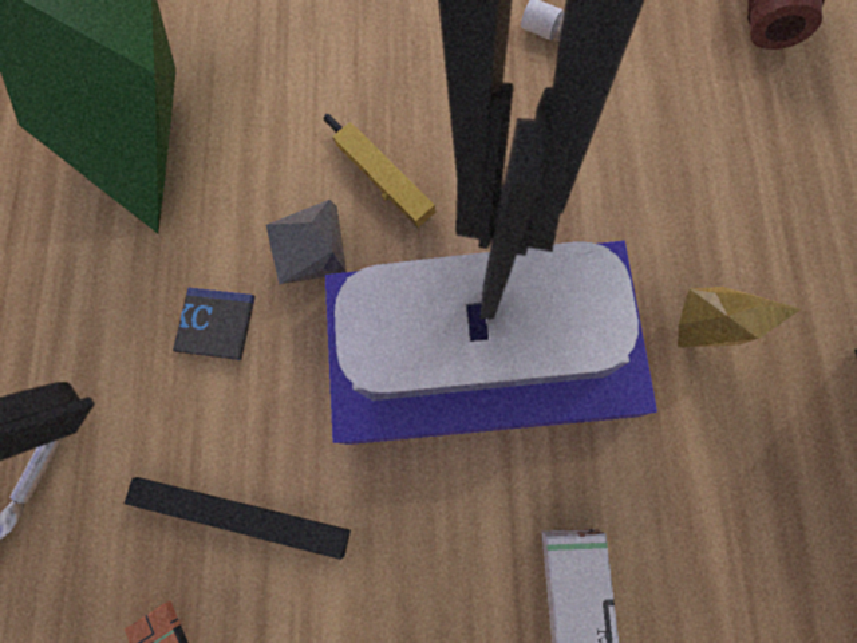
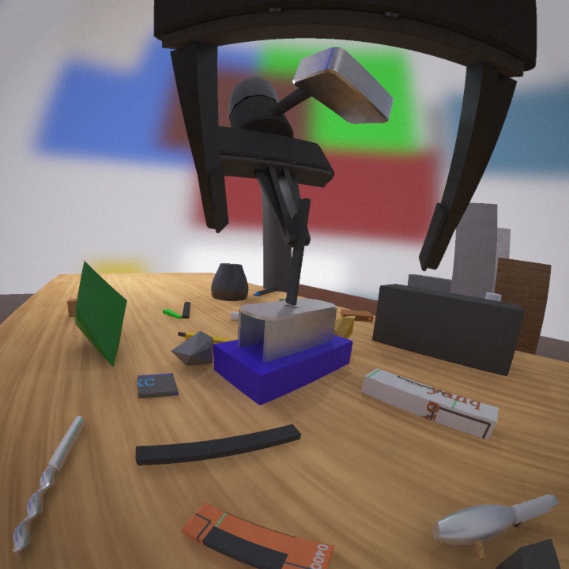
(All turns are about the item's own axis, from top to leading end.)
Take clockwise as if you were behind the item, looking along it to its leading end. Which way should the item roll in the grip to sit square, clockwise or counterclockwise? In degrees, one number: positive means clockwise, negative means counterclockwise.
+7.8
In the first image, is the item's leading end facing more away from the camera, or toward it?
away
